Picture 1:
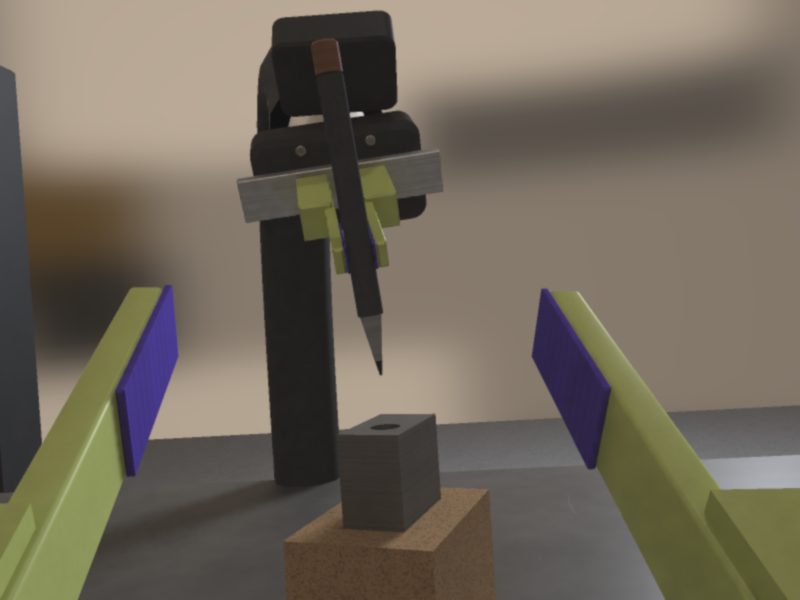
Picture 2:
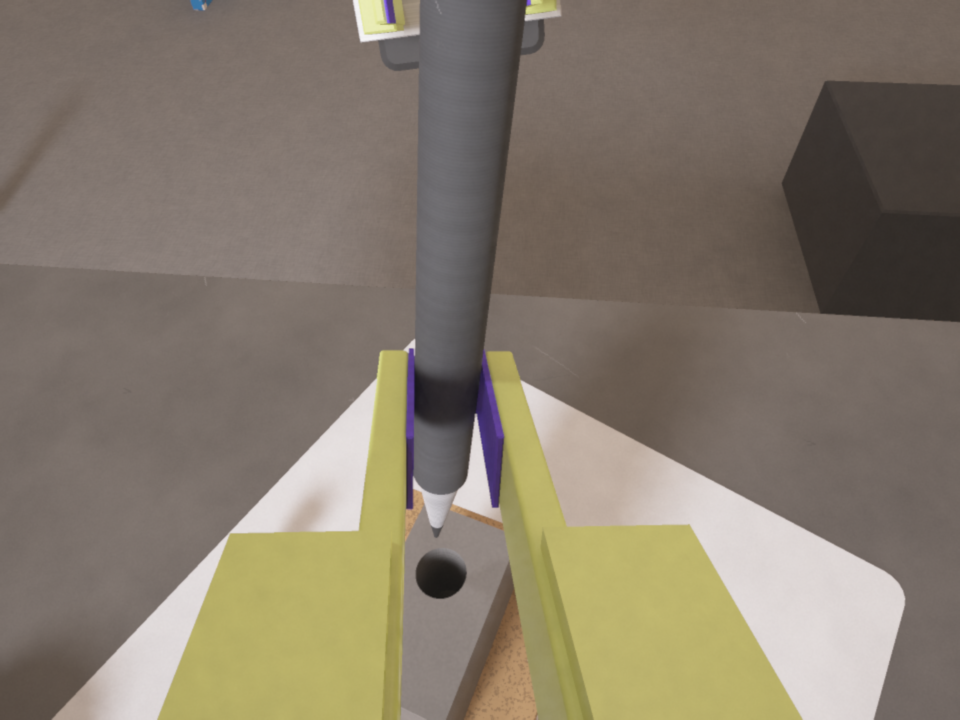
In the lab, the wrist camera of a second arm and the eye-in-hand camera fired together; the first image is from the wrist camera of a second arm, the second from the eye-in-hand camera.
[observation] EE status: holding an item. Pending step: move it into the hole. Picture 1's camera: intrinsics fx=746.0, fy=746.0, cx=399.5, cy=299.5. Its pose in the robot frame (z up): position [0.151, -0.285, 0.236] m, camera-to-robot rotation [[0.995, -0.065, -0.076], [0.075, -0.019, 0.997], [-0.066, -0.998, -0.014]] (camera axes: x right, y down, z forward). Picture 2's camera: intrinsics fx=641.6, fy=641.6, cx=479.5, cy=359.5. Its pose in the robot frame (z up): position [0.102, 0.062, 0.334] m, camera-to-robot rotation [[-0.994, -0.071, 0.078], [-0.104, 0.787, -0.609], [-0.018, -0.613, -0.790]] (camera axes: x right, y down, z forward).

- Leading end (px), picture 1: [381, 375]
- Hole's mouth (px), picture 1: [385, 426]
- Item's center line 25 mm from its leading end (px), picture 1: [370, 313]
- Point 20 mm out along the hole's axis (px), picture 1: [381, 376]
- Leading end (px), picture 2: [436, 535]
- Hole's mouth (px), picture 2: [441, 572]
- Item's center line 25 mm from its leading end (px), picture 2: [440, 469]
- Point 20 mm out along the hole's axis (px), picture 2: [434, 540]
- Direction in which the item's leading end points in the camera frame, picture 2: [-0.08, 0.69, 0.72]
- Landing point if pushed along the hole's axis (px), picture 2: [442, 570]
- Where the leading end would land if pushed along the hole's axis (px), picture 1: [384, 427]
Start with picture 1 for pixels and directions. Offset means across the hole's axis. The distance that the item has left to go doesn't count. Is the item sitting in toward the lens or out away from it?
in
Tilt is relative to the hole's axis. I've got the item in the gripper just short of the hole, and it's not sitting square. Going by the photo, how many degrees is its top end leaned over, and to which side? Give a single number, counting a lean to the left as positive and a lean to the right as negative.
6°
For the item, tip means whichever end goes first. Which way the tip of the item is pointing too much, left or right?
It points too much to the right.
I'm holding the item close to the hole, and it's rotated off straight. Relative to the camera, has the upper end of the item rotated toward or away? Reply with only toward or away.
toward
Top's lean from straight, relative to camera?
6° toward the camera.
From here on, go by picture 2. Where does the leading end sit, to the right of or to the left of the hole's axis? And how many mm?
0.5 mm right
